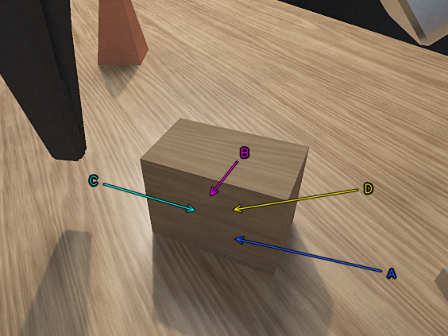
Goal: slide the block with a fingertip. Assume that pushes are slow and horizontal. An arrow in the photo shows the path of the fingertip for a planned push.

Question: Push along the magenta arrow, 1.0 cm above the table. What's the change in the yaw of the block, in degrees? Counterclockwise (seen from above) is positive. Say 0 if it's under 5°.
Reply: 23
